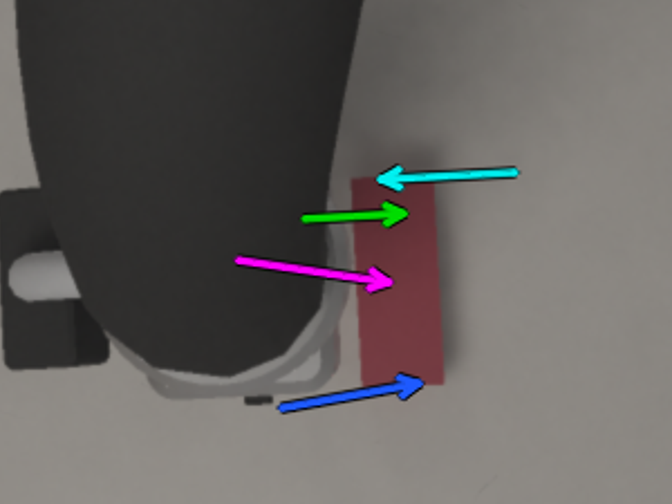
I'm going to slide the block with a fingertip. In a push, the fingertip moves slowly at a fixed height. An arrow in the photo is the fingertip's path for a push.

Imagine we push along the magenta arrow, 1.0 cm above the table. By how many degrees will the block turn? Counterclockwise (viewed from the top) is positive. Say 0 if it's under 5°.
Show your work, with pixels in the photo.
The push goes from [238, 260] to [388, 282].
In the photo, it goes mostly right.
The center of mass is at [397, 281].
The push's line passes through the center of mass.
Pushing right, through the center of mass, slides it with almost no turn.
Answer: 0
